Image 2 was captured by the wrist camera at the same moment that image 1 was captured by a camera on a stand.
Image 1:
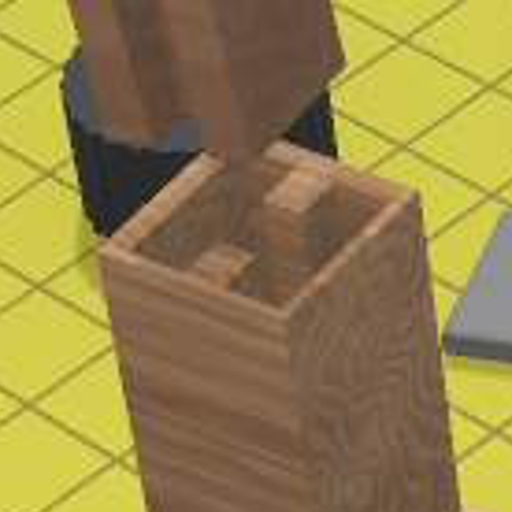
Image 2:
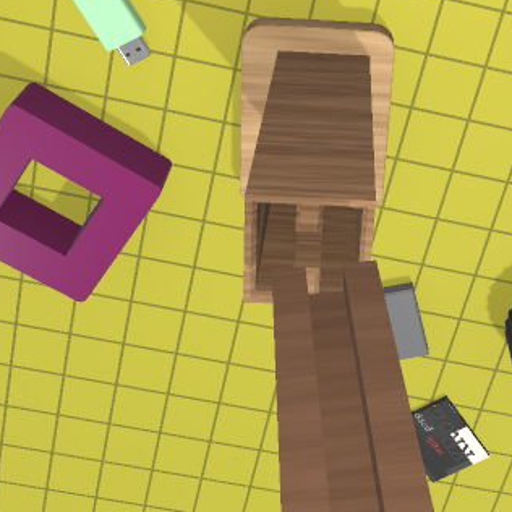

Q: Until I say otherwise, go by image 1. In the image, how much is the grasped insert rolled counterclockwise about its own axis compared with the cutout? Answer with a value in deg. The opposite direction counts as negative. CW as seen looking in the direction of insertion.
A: +4.6

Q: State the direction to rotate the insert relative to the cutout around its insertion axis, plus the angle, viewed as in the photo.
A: clockwise, 4.6°

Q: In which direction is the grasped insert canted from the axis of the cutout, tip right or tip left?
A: right

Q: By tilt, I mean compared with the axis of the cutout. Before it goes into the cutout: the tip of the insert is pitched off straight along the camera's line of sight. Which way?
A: Toward the lens

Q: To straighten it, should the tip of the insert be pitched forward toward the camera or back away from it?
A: The tip should be pitched back away from the camera.

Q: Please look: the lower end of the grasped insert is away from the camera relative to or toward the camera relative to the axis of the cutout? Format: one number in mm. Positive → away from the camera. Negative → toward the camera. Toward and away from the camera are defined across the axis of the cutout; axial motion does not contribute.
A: +5.1

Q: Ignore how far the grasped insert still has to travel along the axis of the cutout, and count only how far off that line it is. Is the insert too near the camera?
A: No

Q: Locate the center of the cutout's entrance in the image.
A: [258, 220]

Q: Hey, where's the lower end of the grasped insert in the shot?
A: [229, 109]

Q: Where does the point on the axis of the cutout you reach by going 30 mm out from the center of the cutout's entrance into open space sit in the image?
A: [223, 5]

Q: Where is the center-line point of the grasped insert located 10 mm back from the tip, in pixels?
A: [209, 35]

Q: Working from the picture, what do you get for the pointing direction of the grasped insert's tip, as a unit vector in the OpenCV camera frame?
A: [0.17, 0.72, 0.67]

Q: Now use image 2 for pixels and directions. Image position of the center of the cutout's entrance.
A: [307, 252]

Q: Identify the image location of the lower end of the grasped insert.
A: [325, 304]

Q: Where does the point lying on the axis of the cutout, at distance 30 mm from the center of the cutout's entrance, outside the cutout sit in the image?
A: [298, 355]

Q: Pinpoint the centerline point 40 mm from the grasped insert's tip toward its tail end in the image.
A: [347, 475]

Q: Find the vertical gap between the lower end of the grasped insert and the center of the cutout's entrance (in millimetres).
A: 12.3 mm

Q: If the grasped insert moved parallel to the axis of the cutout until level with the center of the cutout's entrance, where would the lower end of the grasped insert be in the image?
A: [327, 265]

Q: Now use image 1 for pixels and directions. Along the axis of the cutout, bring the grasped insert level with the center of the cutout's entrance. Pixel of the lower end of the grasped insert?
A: [243, 195]
